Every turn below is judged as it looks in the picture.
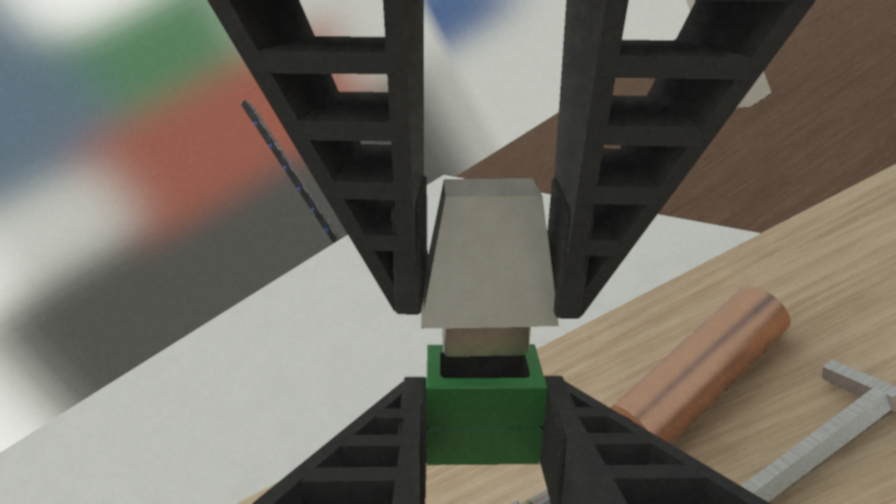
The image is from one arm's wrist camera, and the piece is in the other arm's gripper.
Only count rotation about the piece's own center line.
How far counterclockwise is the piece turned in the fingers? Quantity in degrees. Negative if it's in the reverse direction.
5
